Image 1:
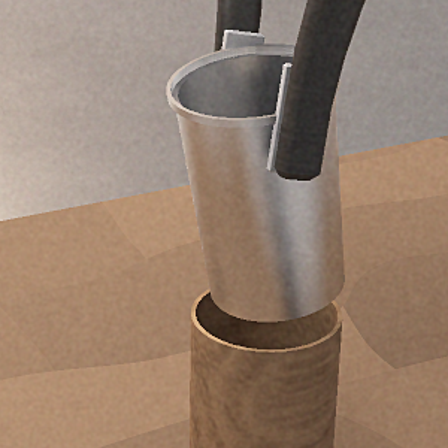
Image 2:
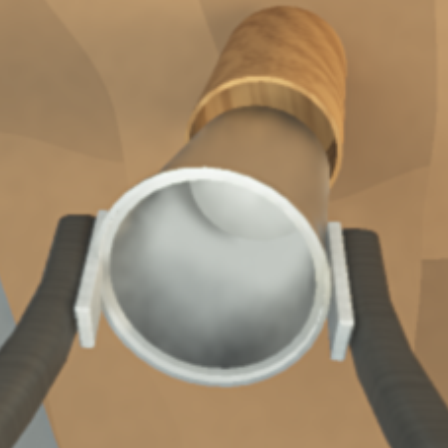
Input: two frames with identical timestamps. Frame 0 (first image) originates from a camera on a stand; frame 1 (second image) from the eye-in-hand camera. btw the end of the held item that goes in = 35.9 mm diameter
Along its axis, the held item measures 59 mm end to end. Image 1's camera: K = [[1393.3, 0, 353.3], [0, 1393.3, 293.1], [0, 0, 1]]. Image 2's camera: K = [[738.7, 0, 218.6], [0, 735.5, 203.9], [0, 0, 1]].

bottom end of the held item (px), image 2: (256,176)
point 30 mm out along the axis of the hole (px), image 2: (246,210)
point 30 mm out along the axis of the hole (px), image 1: (271,211)
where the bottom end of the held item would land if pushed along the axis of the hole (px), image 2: (260,160)
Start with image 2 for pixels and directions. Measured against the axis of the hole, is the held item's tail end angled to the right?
no
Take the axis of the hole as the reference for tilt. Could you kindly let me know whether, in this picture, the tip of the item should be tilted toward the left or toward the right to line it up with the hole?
The tip should be tilted toward the left.
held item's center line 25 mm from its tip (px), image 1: (267,201)
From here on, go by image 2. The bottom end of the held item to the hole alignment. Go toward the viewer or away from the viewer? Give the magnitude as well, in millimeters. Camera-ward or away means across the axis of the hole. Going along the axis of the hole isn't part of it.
2.6 mm toward
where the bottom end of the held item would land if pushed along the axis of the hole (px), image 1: (276,312)
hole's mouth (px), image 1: (267,313)
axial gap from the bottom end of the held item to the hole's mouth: 8.9 mm
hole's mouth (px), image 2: (261,151)
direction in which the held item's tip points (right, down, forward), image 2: [0.19, -0.35, 0.92]
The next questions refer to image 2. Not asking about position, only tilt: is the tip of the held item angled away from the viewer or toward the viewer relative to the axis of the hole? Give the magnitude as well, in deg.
9° away
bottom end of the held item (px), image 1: (277,282)
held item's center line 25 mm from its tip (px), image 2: (239,213)
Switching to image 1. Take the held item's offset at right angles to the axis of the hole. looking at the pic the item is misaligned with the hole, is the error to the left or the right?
to the right
